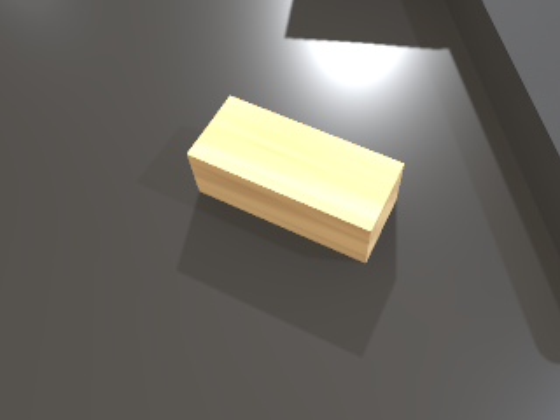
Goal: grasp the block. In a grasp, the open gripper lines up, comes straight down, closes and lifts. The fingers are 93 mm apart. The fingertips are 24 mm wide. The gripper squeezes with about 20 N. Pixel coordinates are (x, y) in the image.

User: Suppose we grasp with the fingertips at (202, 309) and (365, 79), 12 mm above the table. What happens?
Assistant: It's held firmly, and lifts cleanly.
